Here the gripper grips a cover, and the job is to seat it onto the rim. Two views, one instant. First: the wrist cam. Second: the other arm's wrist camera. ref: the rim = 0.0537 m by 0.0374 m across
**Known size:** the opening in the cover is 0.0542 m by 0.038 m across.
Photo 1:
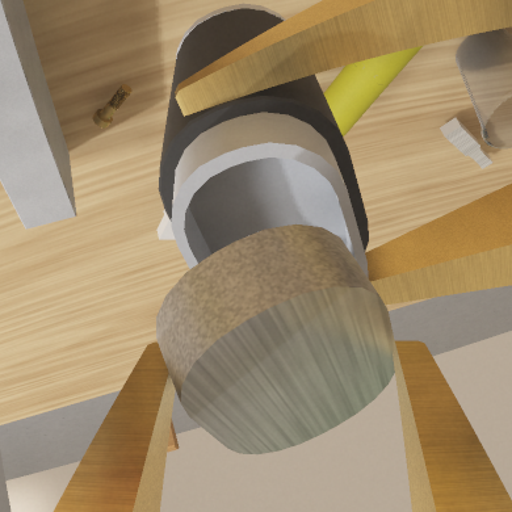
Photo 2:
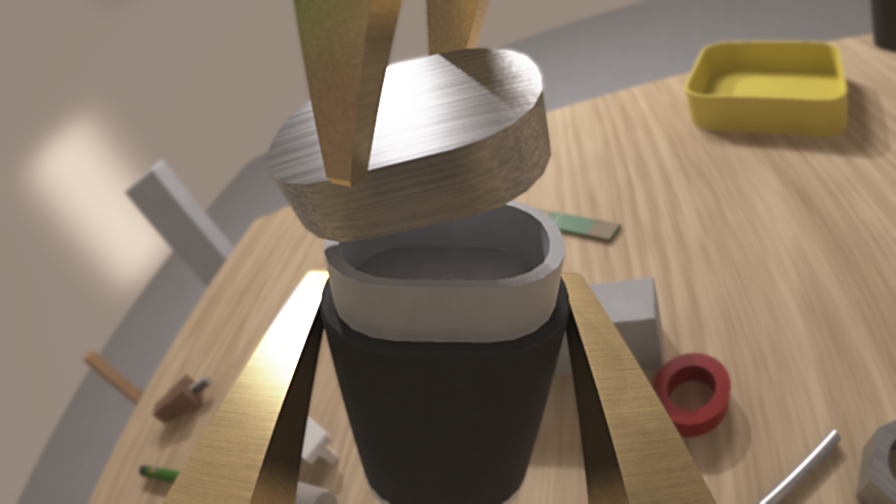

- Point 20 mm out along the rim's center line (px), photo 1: (285, 316)
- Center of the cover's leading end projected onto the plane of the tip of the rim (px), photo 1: (264, 278)
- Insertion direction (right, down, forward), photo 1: [-0.12, -0.70, 0.70]
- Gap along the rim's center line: 15.3 mm
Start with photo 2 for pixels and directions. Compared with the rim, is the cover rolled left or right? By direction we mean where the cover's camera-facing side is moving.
Right
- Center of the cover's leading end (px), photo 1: (270, 325)
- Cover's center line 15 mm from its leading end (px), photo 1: (300, 383)
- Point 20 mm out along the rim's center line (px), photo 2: (444, 150)
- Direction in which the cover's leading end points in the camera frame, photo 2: [0.25, 0.64, 0.72]
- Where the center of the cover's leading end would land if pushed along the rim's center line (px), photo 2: (420, 224)
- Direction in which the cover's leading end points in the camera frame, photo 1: [-0.41, -0.76, 0.51]
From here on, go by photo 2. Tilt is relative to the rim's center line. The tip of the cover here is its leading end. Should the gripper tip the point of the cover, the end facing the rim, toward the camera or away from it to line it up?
Toward the camera
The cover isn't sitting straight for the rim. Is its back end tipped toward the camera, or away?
Toward
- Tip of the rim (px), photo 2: (444, 234)
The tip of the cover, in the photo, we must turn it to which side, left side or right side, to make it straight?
left
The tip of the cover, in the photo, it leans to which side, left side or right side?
right
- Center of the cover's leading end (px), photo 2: (418, 163)
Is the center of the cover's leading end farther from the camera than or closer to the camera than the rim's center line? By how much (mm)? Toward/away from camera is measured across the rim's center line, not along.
Farther, 4.8 mm
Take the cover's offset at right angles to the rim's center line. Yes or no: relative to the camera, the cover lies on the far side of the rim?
Yes
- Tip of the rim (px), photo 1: (275, 253)
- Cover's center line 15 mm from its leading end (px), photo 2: (396, 105)
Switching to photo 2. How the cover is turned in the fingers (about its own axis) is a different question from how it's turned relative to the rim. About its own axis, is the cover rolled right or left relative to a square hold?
Right
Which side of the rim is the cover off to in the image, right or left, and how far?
Left, 5.4 mm
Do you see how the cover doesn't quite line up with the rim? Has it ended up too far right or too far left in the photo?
It's ended up too far left.
